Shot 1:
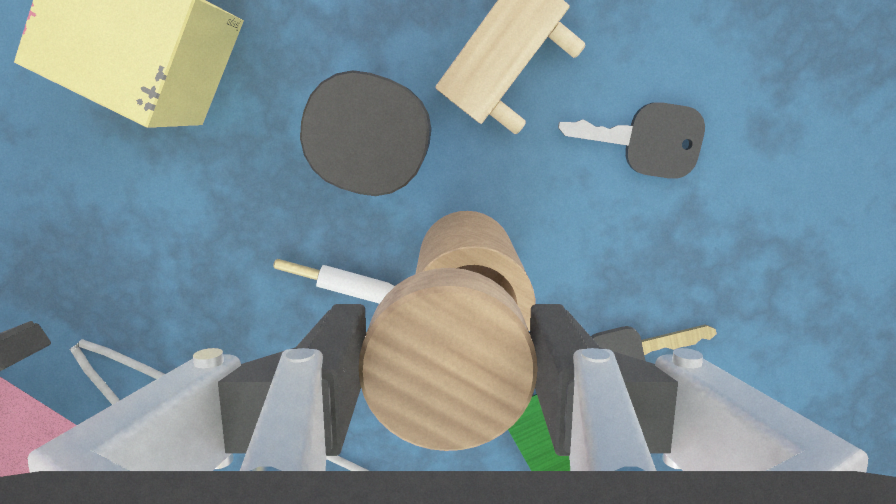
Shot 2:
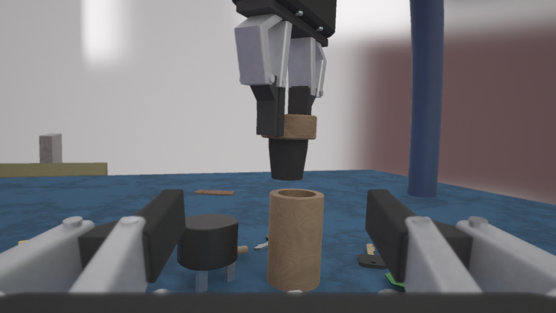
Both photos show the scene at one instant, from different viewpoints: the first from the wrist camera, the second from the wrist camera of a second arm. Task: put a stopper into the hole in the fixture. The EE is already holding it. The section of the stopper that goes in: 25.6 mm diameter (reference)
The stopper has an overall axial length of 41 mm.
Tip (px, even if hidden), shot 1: (448, 305)
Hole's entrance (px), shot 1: (472, 307)
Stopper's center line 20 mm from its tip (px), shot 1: (448, 333)
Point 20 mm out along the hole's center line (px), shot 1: (476, 333)
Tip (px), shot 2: (286, 178)
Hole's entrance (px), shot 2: (296, 193)
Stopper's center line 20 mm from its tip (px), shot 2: (288, 147)
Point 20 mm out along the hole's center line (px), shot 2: (298, 163)
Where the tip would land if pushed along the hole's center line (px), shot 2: (286, 194)
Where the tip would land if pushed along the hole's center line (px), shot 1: (448, 292)
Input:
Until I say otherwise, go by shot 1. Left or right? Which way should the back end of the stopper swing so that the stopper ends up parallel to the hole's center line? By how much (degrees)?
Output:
0°
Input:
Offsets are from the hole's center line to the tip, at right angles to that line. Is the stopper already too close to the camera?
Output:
Yes
